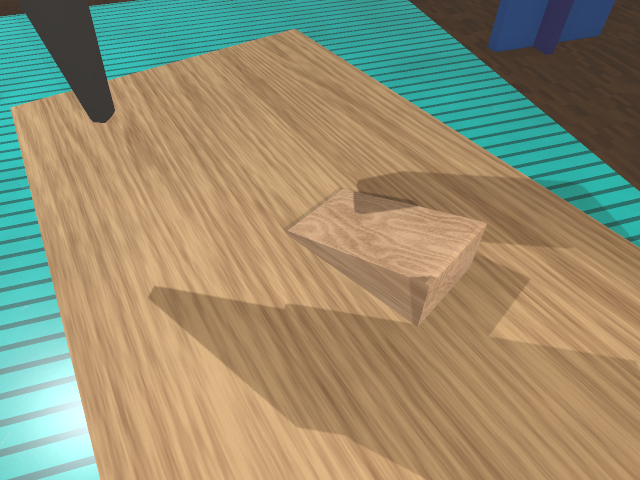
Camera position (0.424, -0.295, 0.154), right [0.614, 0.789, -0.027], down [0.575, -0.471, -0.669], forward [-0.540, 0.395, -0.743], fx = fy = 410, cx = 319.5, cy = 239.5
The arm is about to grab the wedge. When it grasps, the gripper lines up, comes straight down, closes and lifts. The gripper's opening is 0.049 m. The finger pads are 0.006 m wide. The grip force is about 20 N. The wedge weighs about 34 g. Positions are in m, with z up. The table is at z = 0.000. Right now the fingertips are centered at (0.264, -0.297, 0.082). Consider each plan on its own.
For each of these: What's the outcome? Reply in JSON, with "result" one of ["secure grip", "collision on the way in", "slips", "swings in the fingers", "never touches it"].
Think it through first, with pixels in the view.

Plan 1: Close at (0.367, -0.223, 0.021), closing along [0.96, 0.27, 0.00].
Open fingertips: (332, 267) and (443, 328)
Their height above the table: 0.021 m
Way in: clear.
Between the pads: nothing. They close 0.005 m to the side of it.
Answer: {"result": "never touches it"}

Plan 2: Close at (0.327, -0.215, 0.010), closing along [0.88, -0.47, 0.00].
Open fingertips: (326, 210) and (346, 288)
Their height above the table: 0.010 m
Way in: clear.
The fingers overlap it by 0.007 m from their tips.
They meet a corner or a slope.
That's too steep for friction to hold.
Answer: {"result": "slips"}
